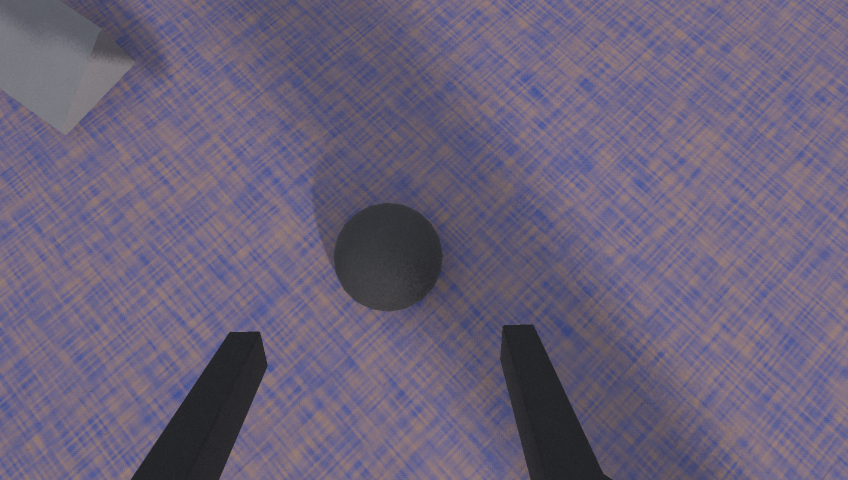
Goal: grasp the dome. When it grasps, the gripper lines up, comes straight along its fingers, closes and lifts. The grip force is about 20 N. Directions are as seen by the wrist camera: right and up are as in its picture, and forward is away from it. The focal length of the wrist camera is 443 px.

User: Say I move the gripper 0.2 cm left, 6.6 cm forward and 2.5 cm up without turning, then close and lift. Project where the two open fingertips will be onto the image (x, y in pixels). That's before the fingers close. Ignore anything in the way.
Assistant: (317, 245) and (466, 242)

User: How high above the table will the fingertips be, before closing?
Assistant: 1.2 cm

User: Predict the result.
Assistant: It's held firmly, and lifts cleanly.

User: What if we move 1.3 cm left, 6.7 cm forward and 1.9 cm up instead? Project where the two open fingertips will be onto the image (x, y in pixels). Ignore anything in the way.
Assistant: (291, 261) and (439, 257)
